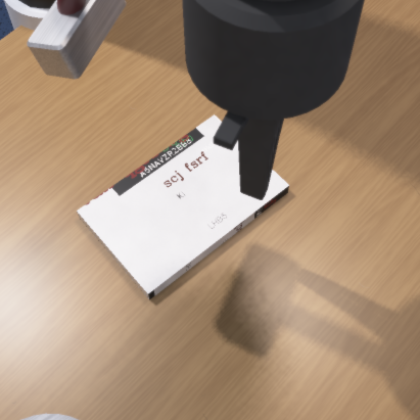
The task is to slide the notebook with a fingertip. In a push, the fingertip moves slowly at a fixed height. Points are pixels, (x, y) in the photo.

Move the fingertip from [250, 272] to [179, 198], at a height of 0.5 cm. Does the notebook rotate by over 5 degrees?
No
